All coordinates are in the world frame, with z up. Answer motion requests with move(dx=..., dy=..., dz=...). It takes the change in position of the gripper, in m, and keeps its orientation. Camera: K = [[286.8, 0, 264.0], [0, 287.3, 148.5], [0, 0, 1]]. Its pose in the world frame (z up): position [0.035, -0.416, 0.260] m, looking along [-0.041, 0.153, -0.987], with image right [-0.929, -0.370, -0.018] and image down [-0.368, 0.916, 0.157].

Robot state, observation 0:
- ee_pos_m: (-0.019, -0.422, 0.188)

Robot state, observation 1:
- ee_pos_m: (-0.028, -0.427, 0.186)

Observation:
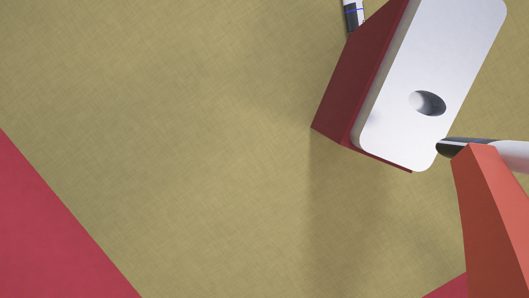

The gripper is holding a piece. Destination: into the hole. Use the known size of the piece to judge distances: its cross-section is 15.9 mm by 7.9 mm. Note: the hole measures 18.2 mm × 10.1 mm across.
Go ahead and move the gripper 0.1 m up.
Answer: move(dx=0.000, dy=0.000, dz=0.100)
